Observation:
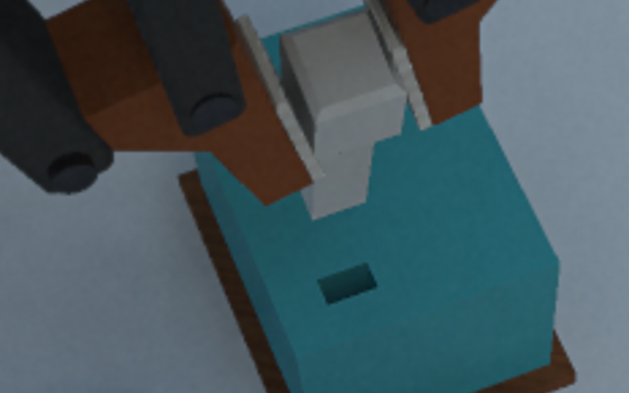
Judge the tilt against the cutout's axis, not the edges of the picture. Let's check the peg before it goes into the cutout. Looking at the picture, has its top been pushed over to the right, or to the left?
Right
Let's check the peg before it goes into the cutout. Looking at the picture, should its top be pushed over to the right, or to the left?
Left
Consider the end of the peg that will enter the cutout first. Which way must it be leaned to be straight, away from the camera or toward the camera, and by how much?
Toward the camera, 14.6°
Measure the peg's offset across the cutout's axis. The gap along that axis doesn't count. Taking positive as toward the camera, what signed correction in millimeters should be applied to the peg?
-4.2 mm
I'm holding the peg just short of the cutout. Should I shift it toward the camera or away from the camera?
I should shift it away from the camera.
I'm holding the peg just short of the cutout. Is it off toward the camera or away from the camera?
It's off toward the camera.
